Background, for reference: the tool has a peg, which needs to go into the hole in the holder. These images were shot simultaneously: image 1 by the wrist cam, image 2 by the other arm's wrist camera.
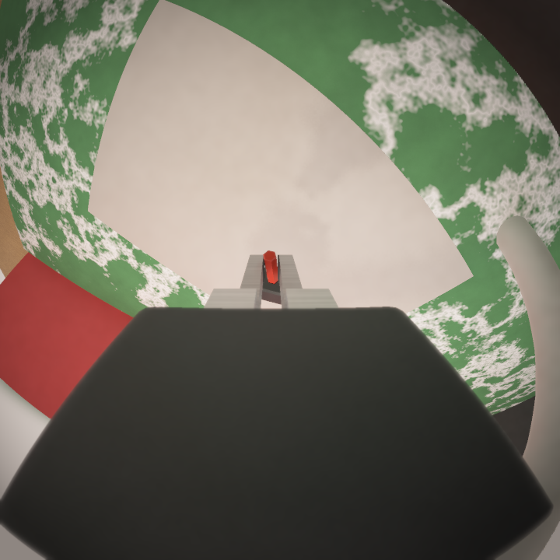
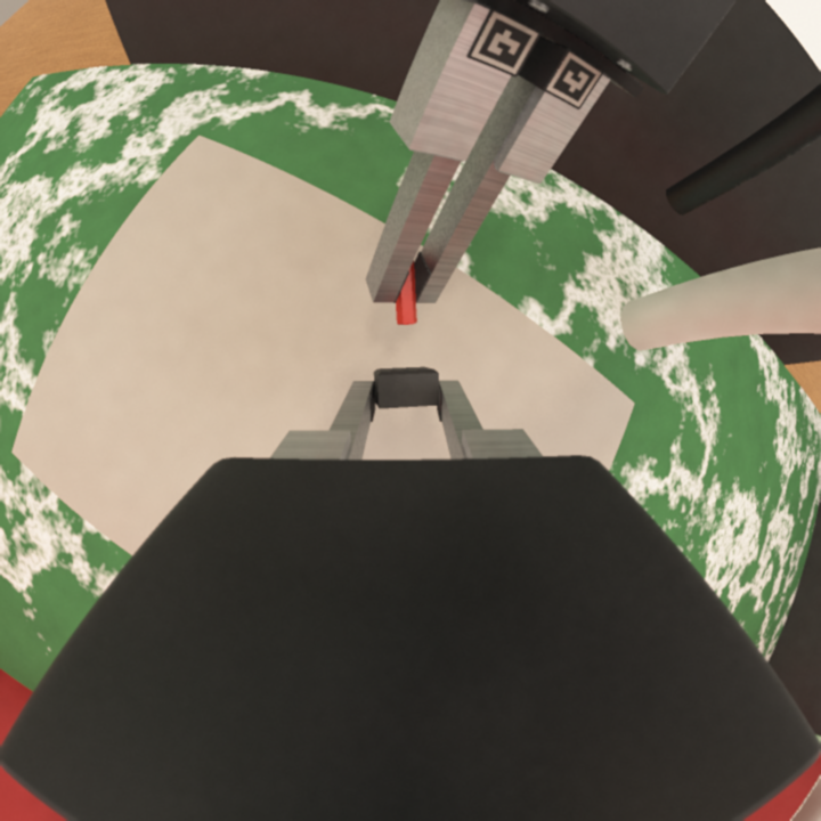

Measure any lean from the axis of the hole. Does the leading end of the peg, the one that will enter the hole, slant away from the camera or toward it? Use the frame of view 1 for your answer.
away

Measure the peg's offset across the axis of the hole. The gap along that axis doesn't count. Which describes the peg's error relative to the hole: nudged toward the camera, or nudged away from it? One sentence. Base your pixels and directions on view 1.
It's nudged toward the camera.

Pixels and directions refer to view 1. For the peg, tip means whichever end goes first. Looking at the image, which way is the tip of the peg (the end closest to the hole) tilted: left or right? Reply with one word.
right

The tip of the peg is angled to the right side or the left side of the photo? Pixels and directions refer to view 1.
It is angled to the right side.
